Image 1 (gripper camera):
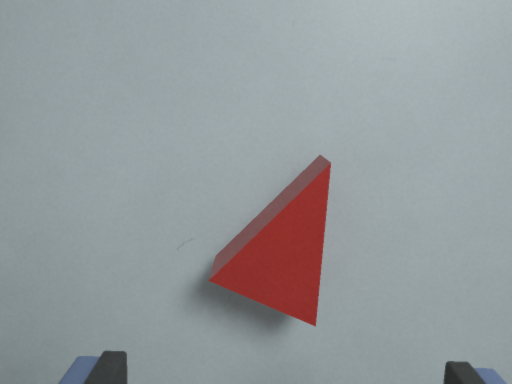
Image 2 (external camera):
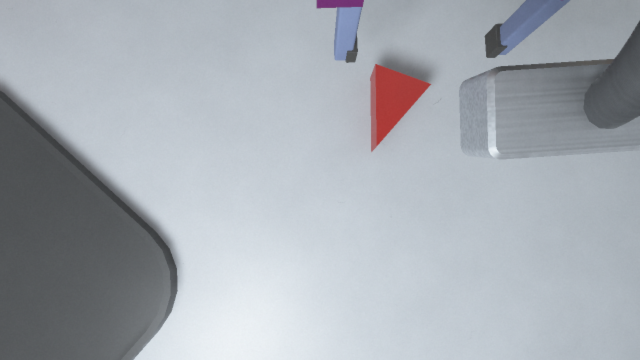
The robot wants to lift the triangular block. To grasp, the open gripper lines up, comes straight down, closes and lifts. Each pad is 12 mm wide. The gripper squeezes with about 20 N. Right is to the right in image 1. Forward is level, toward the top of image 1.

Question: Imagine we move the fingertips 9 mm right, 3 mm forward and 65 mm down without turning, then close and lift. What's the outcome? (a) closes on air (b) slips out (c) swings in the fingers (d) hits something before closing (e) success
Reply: a

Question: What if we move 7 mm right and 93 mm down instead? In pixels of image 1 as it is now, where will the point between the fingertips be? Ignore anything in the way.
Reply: (288, 265)

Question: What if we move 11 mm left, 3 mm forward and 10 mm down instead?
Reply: (245, 350)
